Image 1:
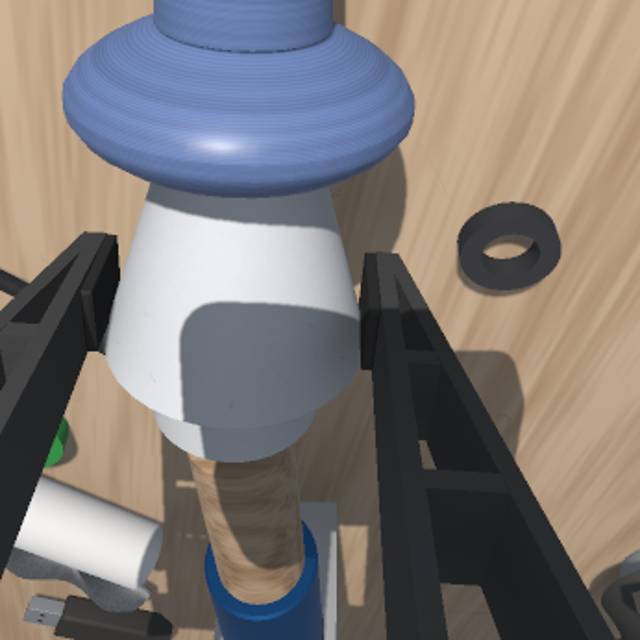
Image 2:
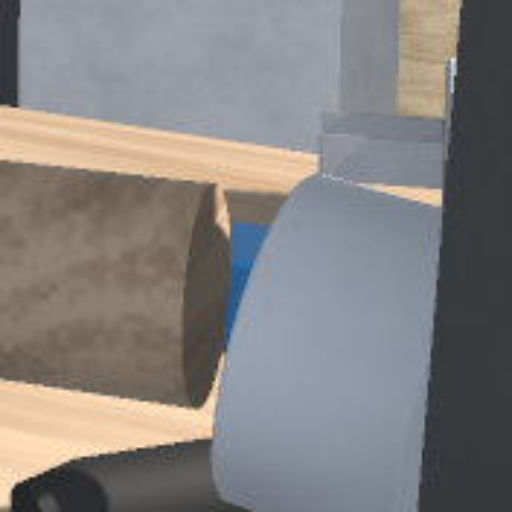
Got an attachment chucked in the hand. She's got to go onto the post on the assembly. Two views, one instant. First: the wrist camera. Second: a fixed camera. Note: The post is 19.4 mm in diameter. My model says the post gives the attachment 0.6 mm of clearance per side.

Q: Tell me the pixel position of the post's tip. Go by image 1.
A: (238, 428)
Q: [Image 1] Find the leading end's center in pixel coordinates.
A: (235, 396)
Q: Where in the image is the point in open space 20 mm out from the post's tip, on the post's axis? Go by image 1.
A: (225, 357)
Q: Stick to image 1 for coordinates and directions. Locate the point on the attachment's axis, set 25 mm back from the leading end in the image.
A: (238, 284)
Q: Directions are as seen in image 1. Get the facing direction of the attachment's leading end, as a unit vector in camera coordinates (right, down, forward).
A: [-0.06, 0.86, 0.50]
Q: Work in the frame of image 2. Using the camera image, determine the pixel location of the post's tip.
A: (206, 295)
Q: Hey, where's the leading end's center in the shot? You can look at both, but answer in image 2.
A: (272, 336)
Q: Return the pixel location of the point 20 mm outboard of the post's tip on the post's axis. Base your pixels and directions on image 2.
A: (459, 328)
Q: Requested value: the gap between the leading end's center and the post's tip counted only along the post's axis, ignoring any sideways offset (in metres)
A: 0.0053 m
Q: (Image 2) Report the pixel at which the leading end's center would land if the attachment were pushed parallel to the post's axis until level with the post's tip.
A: (207, 327)
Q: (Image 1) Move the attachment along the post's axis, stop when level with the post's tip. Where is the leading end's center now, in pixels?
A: (238, 414)
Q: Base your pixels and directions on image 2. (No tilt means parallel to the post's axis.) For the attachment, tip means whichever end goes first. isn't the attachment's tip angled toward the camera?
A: no
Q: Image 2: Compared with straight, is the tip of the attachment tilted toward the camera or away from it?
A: The tip is tilted 2.9° away from the camera.
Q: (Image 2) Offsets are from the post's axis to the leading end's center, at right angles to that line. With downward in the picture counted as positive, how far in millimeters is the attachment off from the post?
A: +2.7 mm
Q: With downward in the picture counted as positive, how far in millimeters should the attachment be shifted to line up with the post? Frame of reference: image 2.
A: -2.7 mm
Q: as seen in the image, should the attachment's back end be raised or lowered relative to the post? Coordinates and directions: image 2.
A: it should be raised.
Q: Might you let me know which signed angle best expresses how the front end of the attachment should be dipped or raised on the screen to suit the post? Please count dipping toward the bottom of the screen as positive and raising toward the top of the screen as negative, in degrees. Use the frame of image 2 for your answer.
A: +10.3°
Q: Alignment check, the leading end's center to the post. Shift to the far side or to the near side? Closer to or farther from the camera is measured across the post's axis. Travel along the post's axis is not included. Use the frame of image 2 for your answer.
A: near side
